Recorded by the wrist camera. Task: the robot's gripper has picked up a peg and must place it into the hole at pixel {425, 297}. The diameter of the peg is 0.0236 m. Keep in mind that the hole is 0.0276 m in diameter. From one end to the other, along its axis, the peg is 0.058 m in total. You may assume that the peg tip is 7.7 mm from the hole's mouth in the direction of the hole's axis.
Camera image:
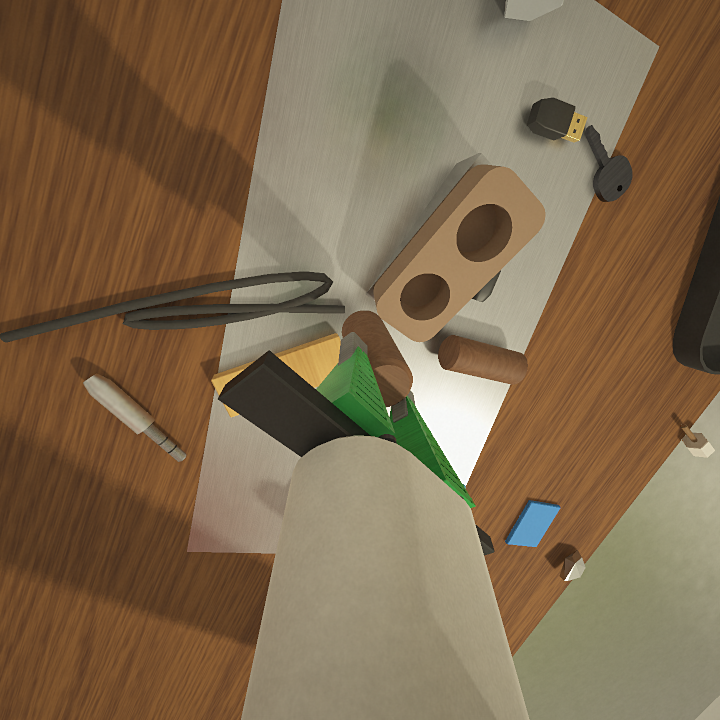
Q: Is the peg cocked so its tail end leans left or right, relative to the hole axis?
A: right
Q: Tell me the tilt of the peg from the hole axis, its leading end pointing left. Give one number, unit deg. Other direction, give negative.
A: 7
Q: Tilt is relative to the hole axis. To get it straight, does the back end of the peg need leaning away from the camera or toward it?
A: Away from the camera
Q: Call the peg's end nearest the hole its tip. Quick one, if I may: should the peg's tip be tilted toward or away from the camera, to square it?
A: Toward
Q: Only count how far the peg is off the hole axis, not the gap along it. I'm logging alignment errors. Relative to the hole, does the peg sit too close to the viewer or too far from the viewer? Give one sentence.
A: It sits too far from the viewer.
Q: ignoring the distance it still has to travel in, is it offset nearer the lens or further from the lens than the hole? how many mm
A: further from the lens, 3 mm
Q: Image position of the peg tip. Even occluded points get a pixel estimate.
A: [362, 329]
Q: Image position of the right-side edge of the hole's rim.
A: [449, 290]
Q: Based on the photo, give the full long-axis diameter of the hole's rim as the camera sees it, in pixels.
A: 52 px
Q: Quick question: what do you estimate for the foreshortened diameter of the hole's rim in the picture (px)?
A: 45 px
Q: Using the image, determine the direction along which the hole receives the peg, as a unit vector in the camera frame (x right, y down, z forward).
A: [-0.04, -0.55, 0.84]
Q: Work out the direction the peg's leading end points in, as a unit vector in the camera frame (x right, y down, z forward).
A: [-0.15, -0.47, 0.87]
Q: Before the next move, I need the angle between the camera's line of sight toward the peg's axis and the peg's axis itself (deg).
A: 25°
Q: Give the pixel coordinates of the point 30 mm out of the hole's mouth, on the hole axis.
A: [438, 322]
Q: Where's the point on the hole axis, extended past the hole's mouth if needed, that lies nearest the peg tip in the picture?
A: [428, 303]
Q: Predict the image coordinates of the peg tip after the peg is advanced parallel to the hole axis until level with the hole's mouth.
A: [362, 323]
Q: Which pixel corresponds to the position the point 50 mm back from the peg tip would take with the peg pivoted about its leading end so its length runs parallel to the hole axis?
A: [368, 384]
